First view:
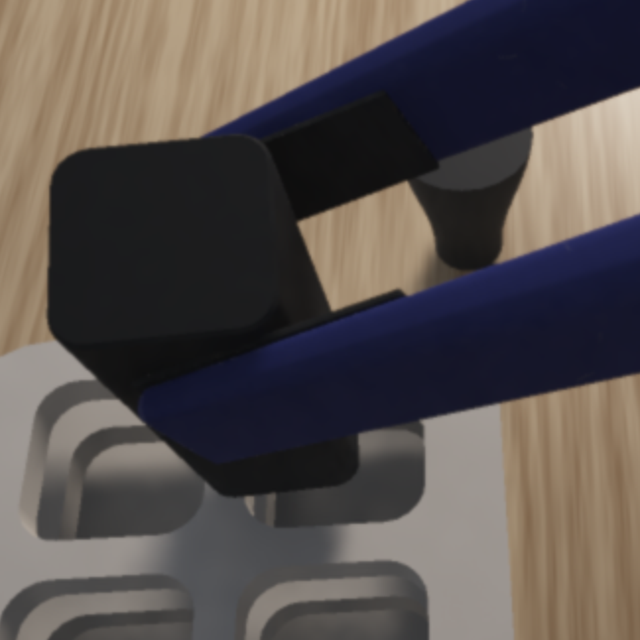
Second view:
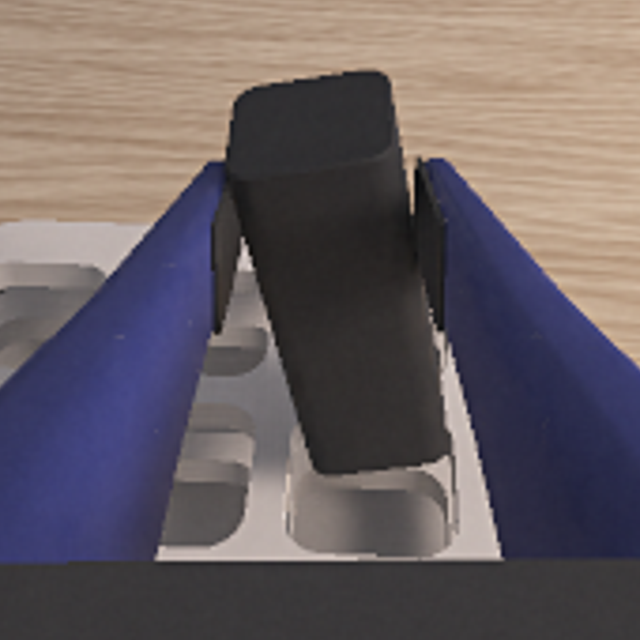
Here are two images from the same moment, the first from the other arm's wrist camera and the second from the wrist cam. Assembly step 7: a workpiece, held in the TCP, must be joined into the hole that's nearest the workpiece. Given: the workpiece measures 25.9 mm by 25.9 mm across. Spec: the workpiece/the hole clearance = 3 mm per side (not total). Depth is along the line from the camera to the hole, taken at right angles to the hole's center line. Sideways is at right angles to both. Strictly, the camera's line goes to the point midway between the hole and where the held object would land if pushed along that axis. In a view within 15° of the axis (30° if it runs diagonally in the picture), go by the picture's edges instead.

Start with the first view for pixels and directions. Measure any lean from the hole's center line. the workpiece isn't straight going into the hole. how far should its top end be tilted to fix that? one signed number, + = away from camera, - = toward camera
+9.3°

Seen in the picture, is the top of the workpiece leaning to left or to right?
left

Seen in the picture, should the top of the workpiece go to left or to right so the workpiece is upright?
right

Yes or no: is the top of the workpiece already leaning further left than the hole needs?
yes

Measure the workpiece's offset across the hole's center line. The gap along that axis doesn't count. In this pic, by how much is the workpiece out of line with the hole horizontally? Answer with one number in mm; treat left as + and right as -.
+8 mm

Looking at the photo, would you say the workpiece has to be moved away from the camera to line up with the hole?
No

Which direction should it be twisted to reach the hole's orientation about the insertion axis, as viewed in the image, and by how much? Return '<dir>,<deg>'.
clockwise,3.3
